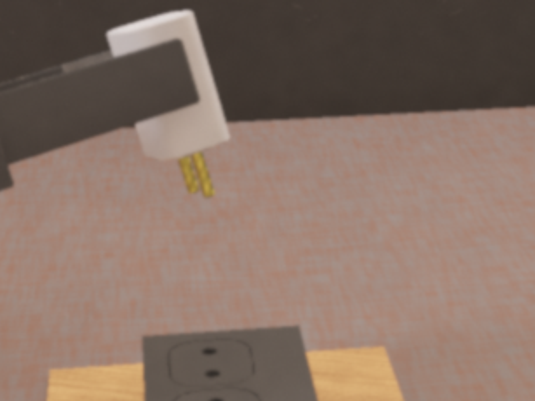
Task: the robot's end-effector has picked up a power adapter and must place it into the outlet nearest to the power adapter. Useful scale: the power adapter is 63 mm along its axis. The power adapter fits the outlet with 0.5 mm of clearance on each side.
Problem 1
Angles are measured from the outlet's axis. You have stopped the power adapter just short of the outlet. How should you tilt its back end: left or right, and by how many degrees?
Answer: Right, 14°

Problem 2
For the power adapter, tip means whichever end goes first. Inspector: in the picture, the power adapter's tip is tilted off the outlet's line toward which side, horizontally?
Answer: Right

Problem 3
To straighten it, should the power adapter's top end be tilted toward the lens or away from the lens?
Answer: Toward the lens, 10 degrees.

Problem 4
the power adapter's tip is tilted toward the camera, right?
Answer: yes

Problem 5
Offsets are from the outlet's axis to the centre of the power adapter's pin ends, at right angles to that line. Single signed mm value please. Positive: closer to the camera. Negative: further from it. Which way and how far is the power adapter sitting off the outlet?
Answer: -5.8

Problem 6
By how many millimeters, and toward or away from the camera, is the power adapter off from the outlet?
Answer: 5.8 mm away from the camera.
